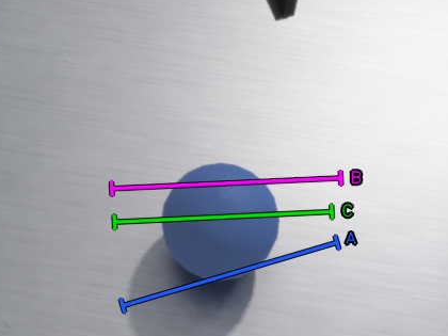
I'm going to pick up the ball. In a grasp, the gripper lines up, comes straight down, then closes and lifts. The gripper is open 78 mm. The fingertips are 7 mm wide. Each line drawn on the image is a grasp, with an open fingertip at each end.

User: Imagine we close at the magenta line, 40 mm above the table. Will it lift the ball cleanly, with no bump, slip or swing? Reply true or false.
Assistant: false
